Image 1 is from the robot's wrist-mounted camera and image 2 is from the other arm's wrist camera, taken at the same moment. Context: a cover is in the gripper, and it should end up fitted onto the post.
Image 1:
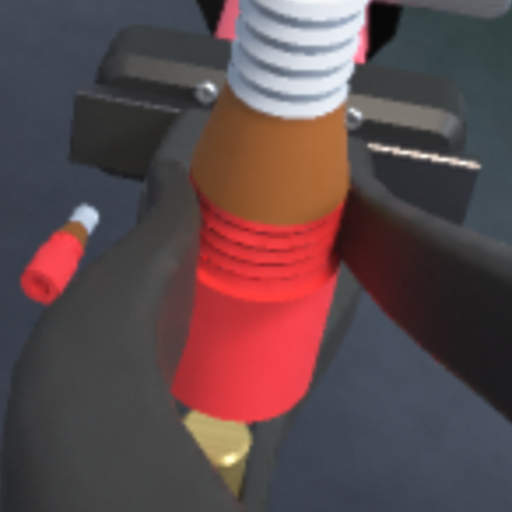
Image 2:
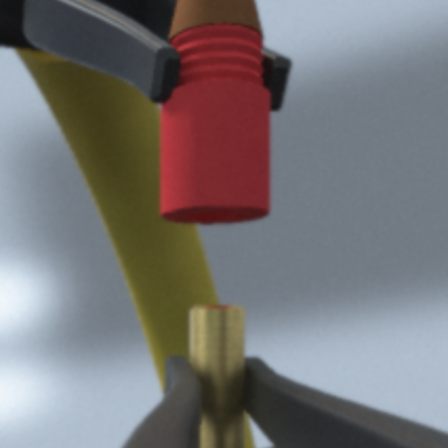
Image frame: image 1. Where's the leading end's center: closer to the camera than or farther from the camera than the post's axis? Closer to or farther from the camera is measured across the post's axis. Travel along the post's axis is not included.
Closer
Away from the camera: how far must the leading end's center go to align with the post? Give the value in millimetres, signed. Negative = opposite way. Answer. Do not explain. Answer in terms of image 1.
1.7
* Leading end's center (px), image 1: (232, 359)
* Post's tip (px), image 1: (214, 431)
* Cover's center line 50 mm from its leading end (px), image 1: (286, 82)
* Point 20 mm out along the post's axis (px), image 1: (232, 345)
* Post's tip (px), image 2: (217, 306)
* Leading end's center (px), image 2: (214, 216)
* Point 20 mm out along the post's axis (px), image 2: (217, 210)
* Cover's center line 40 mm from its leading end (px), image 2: (215, 24)
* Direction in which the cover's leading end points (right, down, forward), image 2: [0.00, 1.00, 0.02]
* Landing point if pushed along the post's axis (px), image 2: (214, 306)
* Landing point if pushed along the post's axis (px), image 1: (215, 441)
